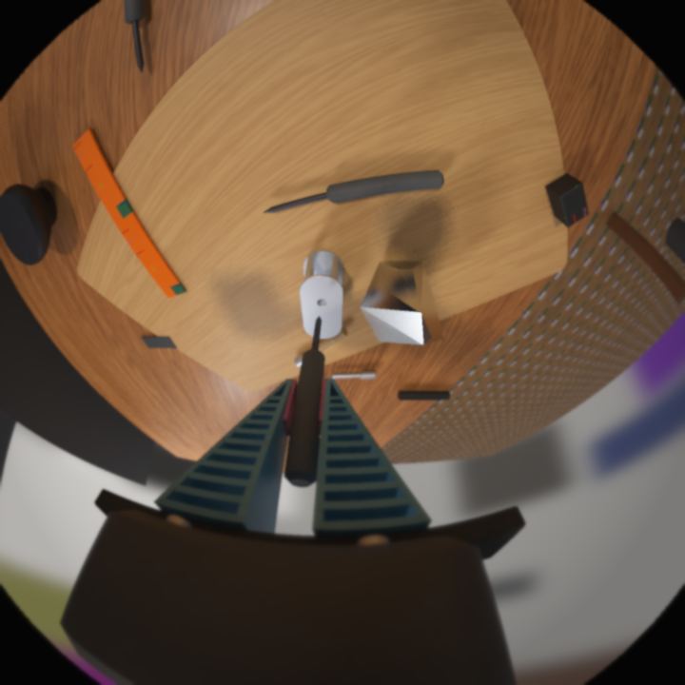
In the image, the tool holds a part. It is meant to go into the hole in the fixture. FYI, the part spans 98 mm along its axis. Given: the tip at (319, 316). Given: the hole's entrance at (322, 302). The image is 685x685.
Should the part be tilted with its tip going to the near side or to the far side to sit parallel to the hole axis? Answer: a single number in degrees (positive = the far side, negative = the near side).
-16
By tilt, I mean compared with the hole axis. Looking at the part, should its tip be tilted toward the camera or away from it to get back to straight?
toward
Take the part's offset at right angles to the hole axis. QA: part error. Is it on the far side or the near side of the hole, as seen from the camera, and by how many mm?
Far side, 2.0 mm
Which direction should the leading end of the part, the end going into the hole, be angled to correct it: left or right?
left
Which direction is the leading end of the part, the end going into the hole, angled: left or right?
right
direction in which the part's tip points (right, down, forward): [-0.01, -0.58, 0.81]
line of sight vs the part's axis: 30°
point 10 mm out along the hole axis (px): (321, 314)
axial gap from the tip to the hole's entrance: 9.1 mm
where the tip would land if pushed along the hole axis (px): (320, 305)
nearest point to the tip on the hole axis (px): (321, 313)
